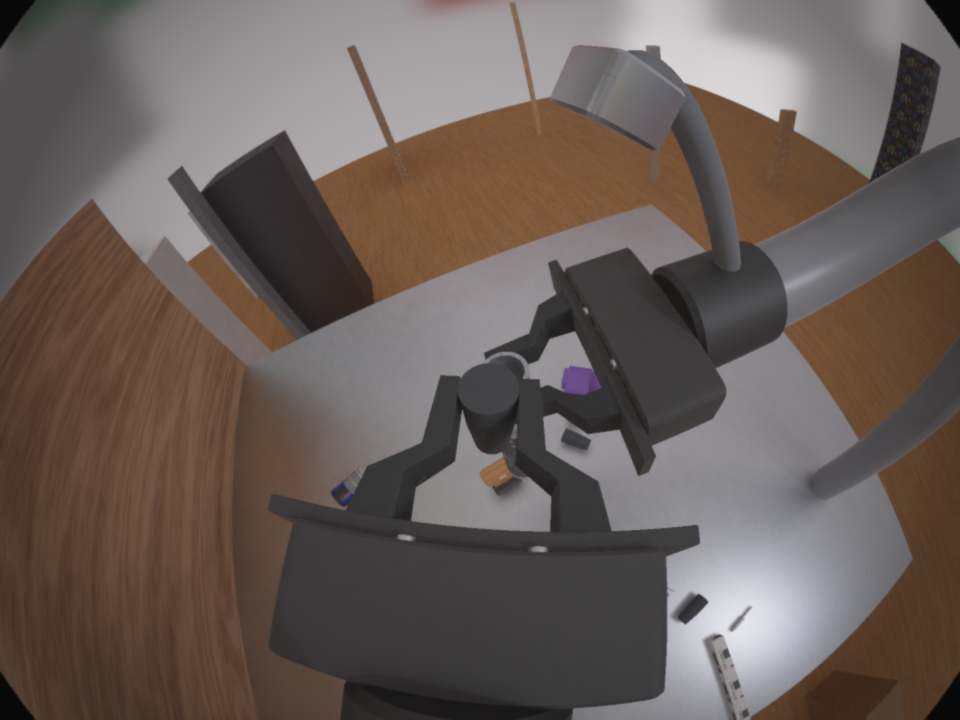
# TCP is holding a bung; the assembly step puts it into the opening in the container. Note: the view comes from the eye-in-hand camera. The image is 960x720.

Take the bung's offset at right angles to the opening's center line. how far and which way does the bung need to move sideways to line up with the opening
13 mm right

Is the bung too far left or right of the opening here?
left

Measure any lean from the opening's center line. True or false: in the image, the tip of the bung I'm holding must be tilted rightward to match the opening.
True

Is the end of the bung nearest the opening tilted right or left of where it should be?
left

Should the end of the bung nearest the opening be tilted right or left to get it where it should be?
right

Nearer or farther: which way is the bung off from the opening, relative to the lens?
Nearer

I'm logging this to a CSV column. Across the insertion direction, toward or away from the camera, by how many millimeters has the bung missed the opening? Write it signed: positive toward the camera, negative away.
32
